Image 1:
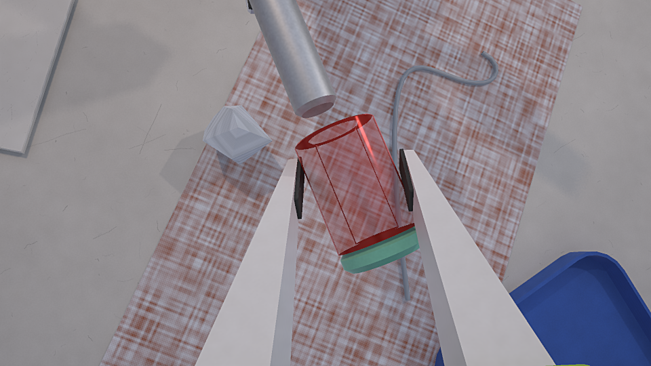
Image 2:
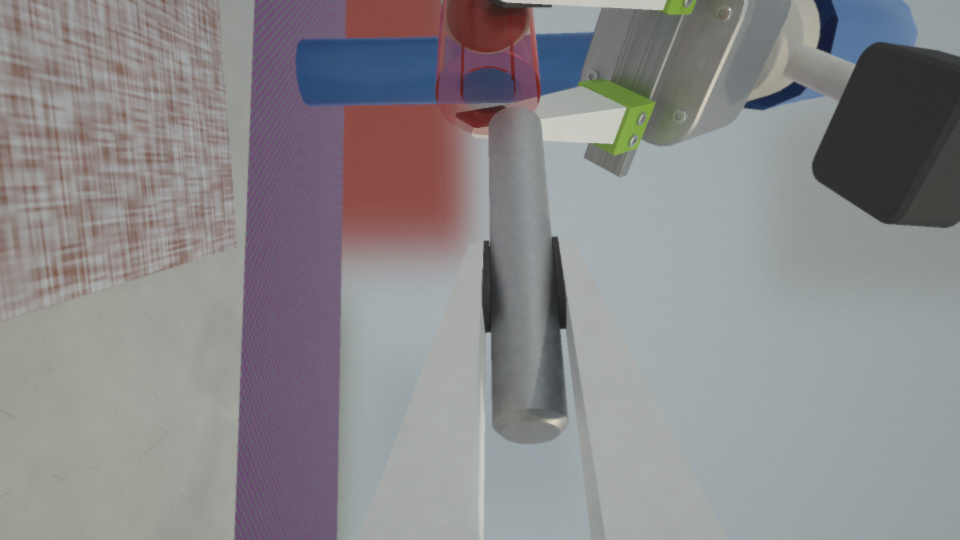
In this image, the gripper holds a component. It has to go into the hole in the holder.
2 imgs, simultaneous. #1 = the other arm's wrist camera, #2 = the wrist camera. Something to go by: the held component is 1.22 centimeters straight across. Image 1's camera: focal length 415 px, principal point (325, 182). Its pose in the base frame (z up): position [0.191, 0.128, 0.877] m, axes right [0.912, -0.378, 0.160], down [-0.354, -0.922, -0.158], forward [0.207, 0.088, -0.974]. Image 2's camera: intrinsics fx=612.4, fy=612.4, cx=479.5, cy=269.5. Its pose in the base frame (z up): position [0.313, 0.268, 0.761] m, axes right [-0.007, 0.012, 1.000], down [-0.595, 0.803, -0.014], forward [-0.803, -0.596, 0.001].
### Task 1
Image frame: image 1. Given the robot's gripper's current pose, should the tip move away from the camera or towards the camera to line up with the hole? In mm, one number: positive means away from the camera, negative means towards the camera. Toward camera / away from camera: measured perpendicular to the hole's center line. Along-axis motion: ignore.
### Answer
7

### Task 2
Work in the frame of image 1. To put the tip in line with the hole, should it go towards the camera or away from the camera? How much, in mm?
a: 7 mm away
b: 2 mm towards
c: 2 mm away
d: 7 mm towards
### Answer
a
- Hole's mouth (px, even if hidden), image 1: (333, 132)
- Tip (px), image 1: (317, 110)
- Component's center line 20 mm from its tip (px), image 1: (290, 45)
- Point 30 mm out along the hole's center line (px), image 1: (294, 39)
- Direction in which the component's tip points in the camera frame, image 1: [0.37, 0.92, -0.10]
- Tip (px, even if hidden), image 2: (514, 124)
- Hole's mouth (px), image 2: (488, 95)
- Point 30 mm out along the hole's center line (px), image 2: (489, 189)
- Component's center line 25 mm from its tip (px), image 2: (518, 203)
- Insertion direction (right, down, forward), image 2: [0.00, -0.80, 0.60]
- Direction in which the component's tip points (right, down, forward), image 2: [0.00, -0.80, 0.60]
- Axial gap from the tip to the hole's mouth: 6 mm
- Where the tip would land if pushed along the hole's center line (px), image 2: (513, 107)
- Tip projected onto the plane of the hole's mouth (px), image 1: (326, 130)
